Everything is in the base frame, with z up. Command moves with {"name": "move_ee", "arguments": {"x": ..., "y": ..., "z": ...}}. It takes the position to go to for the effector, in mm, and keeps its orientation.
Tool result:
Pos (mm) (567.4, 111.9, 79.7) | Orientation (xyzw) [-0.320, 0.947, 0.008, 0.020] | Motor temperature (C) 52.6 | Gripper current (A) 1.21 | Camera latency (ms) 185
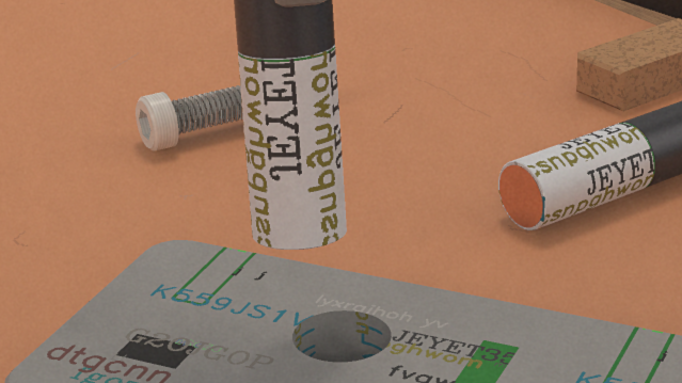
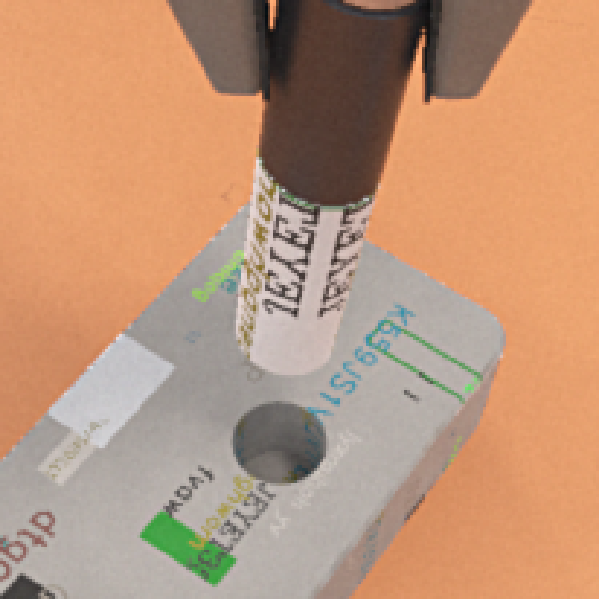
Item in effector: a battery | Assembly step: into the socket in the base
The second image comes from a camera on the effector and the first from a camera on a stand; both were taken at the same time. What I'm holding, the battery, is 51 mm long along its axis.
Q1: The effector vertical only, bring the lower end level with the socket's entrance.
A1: {"name": "move_ee", "arguments": {"x": 567.4, "y": 111.9, "z": 61.7}}
